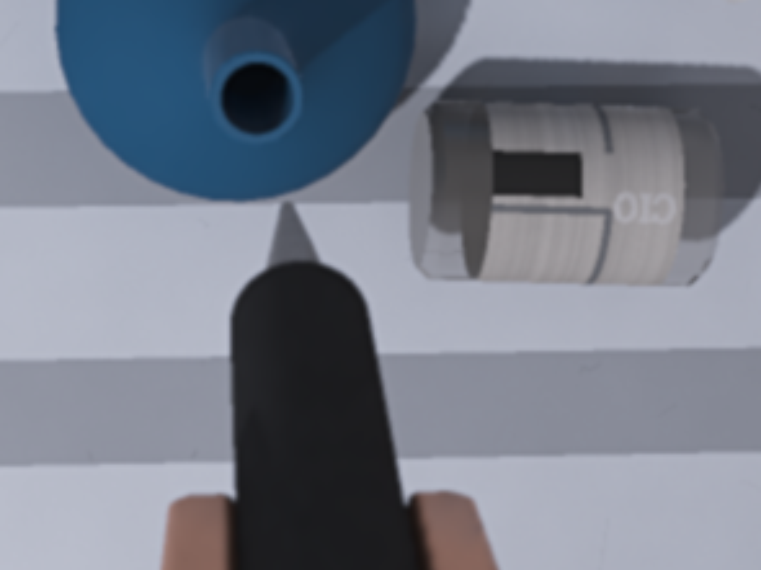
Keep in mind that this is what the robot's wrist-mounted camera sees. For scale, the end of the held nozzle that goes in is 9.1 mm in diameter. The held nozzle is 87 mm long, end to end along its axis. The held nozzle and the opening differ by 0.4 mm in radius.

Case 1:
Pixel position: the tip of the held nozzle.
(287, 209)

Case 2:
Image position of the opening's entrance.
(257, 98)

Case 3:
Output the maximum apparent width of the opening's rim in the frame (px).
74 px

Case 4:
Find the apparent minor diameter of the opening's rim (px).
73 px

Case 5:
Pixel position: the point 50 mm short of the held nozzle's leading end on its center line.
(310, 419)

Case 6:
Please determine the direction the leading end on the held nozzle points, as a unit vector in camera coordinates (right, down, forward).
[-0.02, -0.44, 0.90]

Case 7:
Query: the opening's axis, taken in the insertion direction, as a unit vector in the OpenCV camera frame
[-0.05, -0.31, 0.95]

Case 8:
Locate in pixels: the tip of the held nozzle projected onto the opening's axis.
(278, 172)

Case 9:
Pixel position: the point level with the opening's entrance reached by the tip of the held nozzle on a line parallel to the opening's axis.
(265, 129)

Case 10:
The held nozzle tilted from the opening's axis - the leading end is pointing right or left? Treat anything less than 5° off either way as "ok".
ok

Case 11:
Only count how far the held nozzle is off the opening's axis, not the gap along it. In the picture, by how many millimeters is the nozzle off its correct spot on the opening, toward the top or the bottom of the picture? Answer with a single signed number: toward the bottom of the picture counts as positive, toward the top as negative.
+4.2 mm

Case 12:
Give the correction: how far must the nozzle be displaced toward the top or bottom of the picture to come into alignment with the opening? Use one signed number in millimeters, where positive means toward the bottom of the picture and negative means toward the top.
-4.2 mm

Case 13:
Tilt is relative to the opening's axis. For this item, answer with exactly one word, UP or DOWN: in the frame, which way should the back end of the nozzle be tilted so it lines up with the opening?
UP
